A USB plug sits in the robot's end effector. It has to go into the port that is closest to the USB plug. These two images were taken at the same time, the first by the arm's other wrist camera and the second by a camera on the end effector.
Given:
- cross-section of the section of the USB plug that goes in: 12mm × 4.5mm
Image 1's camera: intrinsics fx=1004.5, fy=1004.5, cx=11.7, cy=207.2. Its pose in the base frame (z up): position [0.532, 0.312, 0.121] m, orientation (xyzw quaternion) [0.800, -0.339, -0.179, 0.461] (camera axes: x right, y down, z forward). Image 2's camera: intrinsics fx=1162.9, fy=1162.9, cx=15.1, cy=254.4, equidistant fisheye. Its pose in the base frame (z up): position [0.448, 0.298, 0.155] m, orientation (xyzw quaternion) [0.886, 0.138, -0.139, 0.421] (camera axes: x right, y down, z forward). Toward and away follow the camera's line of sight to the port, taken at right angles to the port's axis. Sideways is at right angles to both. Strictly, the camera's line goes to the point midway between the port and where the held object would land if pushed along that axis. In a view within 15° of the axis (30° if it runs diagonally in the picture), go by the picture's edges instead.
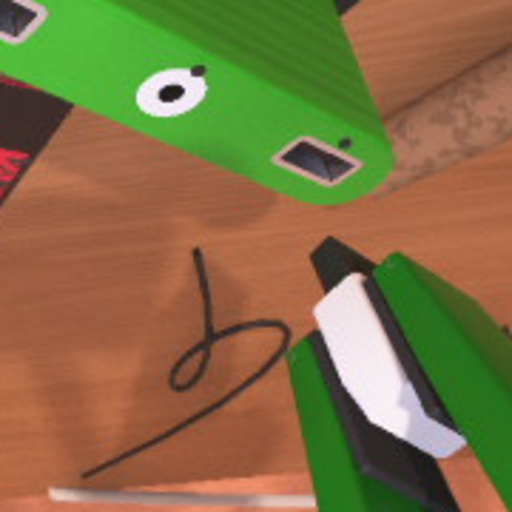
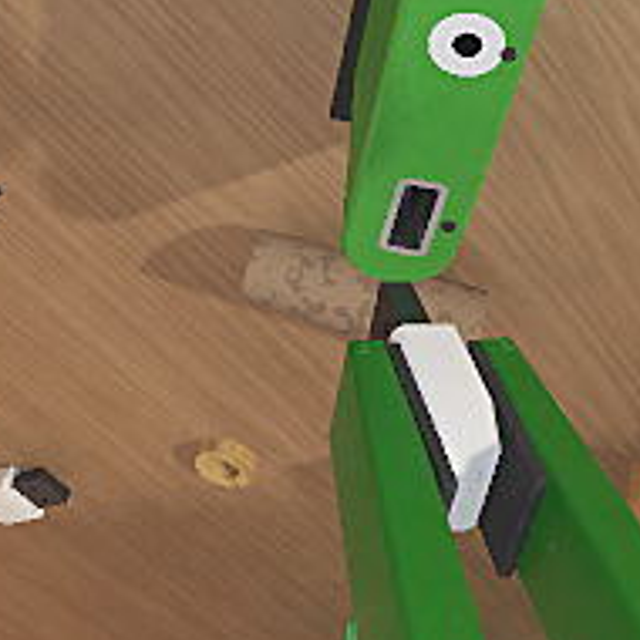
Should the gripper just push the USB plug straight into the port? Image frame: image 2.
No. Swing the USB plug's back end 18° left and 14° to the far side, pivoting on its leading end. Move the USB plug 2.7 mm right and 2.4 mm to the near side. Then push it straight in.
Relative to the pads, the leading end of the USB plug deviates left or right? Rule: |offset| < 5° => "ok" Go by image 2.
ok
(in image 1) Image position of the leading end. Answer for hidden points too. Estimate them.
(348, 263)
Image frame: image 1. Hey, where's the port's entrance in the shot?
(317, 161)
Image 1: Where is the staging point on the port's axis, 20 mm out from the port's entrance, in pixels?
(355, 273)
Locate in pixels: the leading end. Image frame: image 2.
(387, 318)
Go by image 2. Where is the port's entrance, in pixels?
(412, 218)
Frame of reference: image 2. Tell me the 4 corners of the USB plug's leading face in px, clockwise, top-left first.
(379, 280), (411, 280), (395, 355), (363, 356)
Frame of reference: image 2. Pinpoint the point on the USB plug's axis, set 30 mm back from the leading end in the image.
(454, 475)
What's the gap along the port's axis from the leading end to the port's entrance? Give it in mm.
16.2 mm
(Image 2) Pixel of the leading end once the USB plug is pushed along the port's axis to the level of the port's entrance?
(393, 229)
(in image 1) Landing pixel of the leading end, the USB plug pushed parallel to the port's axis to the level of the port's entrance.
(318, 175)
